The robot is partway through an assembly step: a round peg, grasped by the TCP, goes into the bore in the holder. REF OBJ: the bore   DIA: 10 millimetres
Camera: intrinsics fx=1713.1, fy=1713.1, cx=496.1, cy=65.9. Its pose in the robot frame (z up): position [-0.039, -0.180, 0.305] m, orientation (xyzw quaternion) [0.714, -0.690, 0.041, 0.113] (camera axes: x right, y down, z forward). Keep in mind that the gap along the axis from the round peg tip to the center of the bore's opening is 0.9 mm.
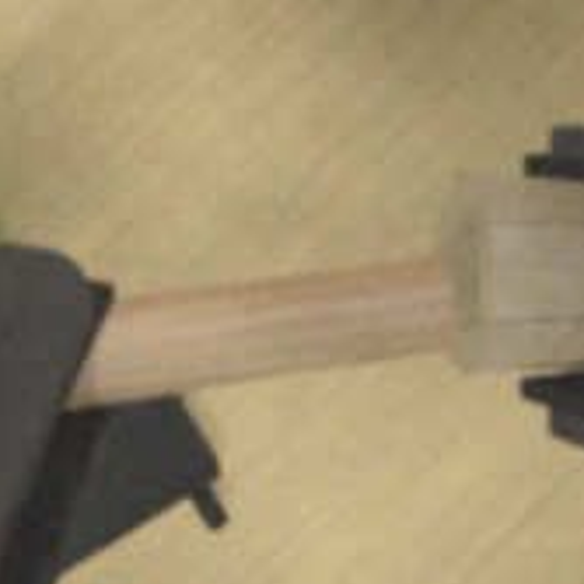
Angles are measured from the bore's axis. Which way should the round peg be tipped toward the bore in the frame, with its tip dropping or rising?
dropping
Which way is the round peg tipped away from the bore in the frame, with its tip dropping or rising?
rising
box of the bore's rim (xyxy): [447, 223, 478, 324]
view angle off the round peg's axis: 79°
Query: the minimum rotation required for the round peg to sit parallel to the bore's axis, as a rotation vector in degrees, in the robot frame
[5, 1, -7]
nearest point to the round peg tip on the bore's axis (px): (454, 274)
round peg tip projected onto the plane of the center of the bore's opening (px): (452, 302)
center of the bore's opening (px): (462, 273)
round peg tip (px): (444, 302)
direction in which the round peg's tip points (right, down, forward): [0.96, -0.11, 0.24]
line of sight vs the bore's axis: 72°
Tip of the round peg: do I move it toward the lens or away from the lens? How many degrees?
Away from the lens, 6°
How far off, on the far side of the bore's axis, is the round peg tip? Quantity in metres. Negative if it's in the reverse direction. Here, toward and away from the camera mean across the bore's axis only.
0.004
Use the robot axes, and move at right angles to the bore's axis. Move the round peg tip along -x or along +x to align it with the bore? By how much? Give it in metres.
0.004 m +x
